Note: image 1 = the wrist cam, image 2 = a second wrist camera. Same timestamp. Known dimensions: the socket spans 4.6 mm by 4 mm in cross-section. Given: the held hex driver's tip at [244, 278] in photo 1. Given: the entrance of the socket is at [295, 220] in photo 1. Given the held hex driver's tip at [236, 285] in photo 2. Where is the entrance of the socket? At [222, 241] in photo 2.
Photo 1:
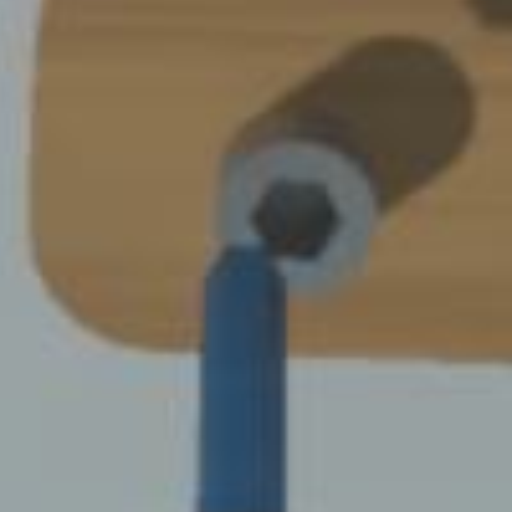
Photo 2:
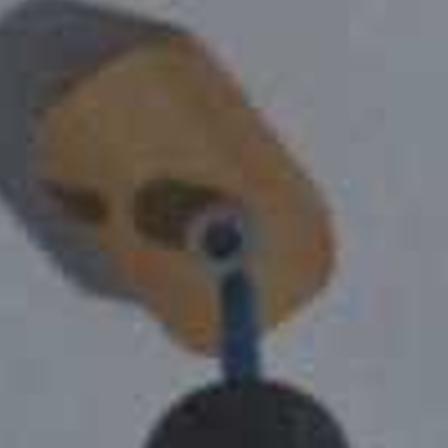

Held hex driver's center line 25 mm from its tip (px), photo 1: [241, 489]
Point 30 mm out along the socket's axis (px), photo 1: [302, 453]
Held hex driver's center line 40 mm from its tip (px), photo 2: [244, 436]
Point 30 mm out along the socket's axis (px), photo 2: [221, 342]
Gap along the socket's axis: 8.4 mm
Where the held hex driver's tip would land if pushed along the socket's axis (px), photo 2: [236, 258]
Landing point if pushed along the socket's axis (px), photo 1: [244, 218]
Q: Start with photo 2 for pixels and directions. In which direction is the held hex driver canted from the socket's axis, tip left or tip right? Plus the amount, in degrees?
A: Left, 1°
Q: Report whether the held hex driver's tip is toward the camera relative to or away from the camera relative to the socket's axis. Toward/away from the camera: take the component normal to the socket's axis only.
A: Away
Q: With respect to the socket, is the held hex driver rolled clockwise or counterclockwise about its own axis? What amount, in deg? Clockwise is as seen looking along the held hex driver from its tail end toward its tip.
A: Counterclockwise, 2°
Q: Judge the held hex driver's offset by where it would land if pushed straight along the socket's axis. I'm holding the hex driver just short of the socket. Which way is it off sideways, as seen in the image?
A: Right.
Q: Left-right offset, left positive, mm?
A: -1.5 mm
